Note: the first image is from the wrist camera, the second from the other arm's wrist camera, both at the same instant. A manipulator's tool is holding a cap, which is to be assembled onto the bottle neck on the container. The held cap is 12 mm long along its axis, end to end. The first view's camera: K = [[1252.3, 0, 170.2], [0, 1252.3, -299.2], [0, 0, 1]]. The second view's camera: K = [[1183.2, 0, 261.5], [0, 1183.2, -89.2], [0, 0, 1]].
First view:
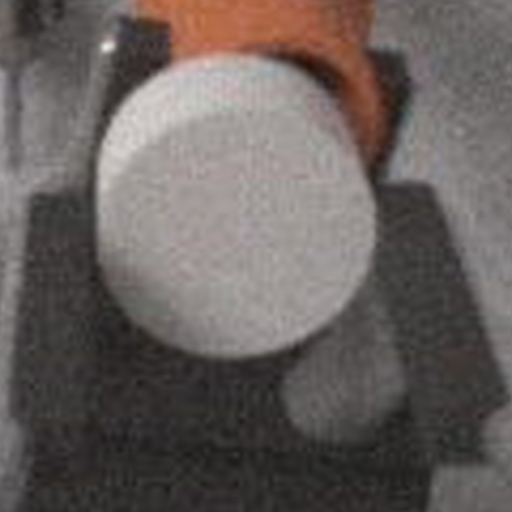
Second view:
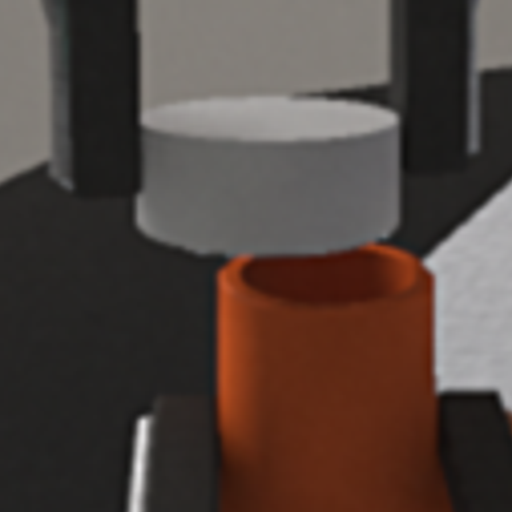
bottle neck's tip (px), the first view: x=280, y=126
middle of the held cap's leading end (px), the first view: x=226, y=170
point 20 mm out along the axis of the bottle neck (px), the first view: x=305, y=235
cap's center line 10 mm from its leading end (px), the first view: x=236, y=224
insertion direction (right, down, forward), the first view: [-0.05, -0.25, 0.97]
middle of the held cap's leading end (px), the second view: x=267, y=220
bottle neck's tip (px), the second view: x=326, y=272
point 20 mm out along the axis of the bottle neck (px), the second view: x=325, y=102
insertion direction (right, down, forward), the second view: [0.01, 1.00, 0.03]
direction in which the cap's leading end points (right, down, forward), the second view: [0.00, 1.00, -0.01]
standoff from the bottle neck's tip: 6.9 mm
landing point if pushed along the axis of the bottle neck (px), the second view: x=268, y=280
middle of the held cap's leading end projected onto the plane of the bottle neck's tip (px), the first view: x=221, y=136
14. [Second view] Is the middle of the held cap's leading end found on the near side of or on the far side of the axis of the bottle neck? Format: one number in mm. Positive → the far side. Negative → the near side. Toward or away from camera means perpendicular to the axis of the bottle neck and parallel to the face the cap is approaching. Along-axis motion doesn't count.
-2.7
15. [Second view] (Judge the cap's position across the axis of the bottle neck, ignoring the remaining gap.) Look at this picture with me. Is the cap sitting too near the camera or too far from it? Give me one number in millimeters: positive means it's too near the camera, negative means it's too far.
+2.7 mm
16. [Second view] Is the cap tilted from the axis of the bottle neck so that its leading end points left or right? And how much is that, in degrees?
0 deg
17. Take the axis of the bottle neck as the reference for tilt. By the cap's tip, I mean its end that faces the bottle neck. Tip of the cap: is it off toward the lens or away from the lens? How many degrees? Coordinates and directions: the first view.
Away from the lens, 2°
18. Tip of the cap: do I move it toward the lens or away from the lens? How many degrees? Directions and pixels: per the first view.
Toward the lens, 2°
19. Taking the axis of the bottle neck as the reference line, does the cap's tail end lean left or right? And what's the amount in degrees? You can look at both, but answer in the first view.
1 deg right
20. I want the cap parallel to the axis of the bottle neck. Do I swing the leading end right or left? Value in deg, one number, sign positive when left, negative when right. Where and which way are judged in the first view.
-1
